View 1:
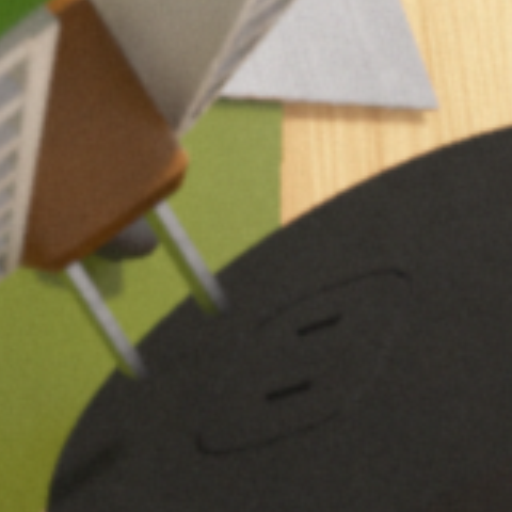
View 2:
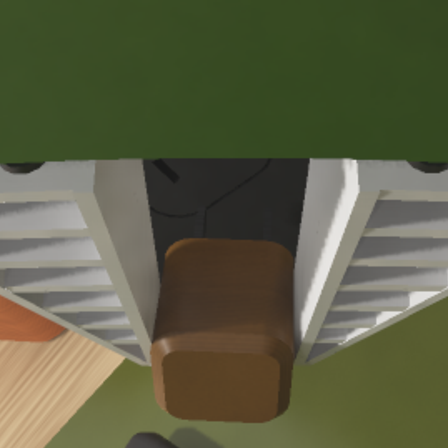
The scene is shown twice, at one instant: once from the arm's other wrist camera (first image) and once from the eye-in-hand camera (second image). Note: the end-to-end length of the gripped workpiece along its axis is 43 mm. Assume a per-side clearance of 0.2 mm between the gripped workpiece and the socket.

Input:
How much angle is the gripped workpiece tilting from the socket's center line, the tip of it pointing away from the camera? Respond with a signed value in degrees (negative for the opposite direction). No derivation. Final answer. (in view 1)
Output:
-3
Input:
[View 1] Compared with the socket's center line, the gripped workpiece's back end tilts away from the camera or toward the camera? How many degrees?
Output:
away, 3 deg
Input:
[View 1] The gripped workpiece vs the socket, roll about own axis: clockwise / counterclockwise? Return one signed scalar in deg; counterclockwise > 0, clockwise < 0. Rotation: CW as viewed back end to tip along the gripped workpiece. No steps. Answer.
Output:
-40
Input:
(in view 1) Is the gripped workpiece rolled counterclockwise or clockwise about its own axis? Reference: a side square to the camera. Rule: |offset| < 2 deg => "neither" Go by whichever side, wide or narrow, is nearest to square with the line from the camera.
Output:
counterclockwise
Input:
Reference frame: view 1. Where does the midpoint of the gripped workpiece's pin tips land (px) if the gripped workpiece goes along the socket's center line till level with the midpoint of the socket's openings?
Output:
(210, 388)
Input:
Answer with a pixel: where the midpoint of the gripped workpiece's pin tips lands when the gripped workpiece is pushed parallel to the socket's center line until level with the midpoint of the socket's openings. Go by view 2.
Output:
(234, 196)
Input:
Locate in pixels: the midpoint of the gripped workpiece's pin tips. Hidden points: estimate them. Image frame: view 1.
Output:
(179, 344)
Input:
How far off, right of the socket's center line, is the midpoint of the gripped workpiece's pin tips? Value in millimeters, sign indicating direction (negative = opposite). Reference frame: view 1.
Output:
-10.8
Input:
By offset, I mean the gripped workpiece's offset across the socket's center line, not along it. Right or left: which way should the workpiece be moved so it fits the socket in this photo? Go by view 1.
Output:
right
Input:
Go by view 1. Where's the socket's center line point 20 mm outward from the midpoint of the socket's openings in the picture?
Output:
(207, 220)
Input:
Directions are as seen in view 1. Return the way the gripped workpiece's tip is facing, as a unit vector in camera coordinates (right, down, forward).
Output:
[0.54, 0.82, 0.19]
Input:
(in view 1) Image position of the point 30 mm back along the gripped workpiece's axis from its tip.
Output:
(44, 134)
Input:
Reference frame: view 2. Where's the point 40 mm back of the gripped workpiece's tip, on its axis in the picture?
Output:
(222, 374)
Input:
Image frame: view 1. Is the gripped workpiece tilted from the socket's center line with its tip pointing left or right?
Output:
left
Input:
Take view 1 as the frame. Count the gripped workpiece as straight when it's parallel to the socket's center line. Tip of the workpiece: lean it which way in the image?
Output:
Right
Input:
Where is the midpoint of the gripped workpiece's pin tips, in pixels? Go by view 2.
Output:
(235, 217)
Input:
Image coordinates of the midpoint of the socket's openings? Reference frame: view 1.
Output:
(302, 358)
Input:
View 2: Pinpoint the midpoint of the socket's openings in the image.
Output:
(191, 153)
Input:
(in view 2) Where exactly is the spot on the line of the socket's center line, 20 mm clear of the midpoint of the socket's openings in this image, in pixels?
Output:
(187, 214)
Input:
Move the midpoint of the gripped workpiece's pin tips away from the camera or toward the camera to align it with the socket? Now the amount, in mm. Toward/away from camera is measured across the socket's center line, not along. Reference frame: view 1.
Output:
toward, 8.0 mm
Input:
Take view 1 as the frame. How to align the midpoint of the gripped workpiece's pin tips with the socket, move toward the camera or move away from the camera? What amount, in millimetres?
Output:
toward, 8.0 mm
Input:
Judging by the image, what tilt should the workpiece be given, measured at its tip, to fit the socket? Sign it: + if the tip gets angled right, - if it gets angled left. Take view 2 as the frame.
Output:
-3°
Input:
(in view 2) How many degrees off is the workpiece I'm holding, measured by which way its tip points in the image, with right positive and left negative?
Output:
3°
